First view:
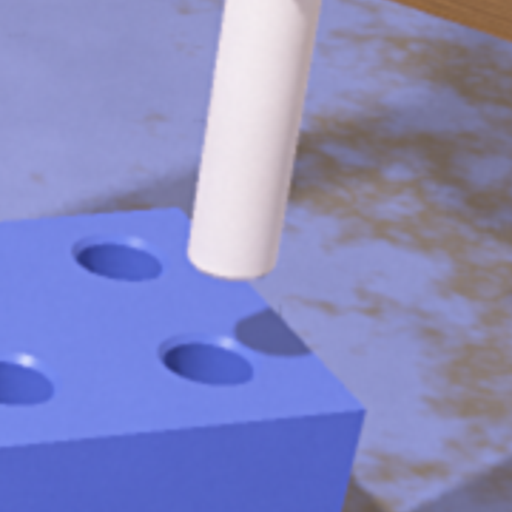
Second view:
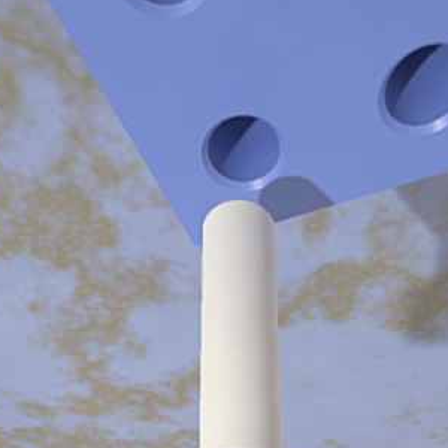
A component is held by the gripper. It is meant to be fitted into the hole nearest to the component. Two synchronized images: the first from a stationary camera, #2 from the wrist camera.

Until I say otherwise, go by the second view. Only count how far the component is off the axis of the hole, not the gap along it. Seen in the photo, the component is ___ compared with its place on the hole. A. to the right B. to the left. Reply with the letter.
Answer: B
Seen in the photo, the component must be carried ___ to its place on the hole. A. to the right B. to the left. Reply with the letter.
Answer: A
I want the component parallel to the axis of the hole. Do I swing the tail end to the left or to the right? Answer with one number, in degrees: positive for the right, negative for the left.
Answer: 0
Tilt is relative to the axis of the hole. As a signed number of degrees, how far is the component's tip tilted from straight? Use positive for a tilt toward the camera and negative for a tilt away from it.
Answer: -2°
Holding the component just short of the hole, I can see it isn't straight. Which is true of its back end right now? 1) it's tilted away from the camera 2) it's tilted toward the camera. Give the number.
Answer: 2
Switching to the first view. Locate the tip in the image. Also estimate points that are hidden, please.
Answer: (230, 263)
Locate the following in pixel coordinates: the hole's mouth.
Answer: (209, 359)
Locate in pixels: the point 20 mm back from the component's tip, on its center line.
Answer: (250, 140)
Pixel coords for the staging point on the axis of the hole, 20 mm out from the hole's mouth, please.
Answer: (233, 242)
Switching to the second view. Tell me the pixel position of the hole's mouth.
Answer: (243, 155)
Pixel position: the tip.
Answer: (238, 227)
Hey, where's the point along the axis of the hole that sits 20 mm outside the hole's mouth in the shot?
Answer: (244, 240)
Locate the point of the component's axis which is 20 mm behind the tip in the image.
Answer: (239, 316)
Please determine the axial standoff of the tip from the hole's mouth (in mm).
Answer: 17
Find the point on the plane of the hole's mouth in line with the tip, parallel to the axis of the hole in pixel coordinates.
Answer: (238, 155)
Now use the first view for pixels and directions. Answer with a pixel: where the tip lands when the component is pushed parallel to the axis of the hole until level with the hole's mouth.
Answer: (210, 362)
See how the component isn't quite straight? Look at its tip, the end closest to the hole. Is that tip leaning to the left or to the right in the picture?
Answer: Right
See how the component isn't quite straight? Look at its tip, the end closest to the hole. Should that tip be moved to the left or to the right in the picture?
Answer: Left
